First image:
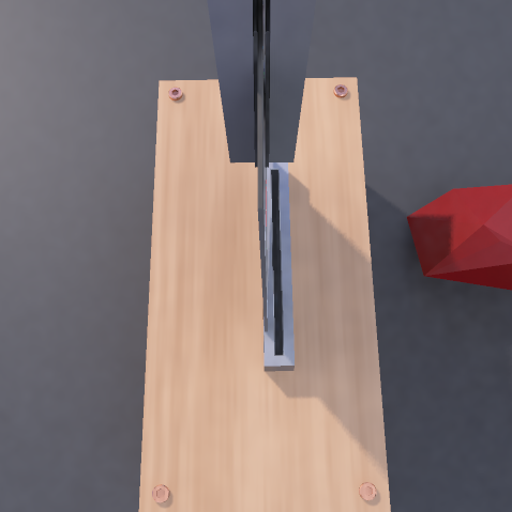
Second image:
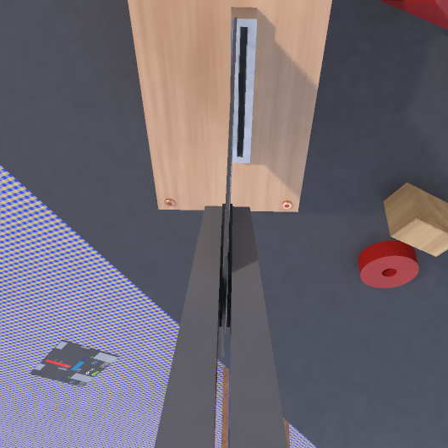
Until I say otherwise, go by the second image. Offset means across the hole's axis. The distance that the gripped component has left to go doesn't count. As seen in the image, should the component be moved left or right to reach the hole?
Right
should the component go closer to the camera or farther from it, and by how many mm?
farther from the camera, 5.6 mm
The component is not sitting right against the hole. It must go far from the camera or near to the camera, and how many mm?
Far from the camera, by 5.6 mm.
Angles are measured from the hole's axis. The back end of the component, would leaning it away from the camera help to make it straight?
No
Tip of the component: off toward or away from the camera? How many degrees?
Toward, 2°
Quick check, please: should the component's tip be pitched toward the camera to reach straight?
No
